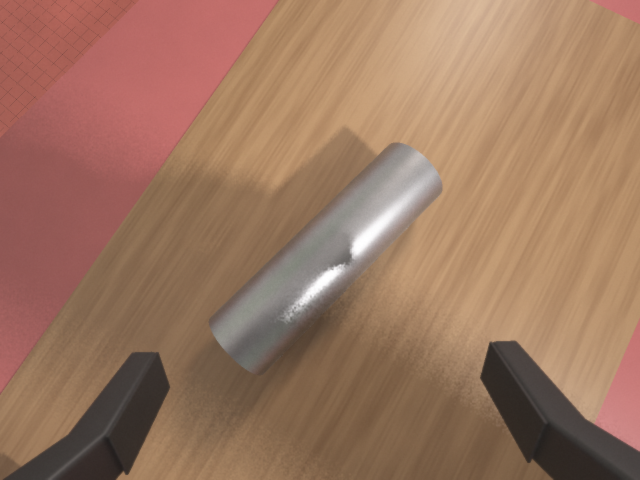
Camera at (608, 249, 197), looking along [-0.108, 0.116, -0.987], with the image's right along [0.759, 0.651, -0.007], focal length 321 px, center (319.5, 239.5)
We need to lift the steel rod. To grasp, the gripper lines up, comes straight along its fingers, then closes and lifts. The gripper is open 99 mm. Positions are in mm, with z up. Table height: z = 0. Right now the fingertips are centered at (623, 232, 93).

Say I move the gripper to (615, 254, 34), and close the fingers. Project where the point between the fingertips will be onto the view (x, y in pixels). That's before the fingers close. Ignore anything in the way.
(340, 293)

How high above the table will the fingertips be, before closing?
34 mm

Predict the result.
A finger hits the steel rod on the way in.
